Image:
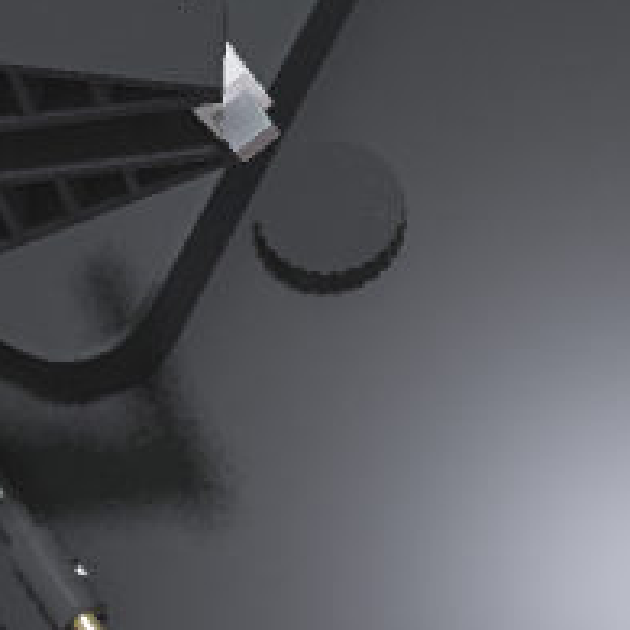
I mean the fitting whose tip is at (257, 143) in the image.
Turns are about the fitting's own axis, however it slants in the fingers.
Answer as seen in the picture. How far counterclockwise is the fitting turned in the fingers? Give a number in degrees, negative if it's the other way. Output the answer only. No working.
+20

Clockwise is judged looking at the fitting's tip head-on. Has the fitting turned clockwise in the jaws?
No
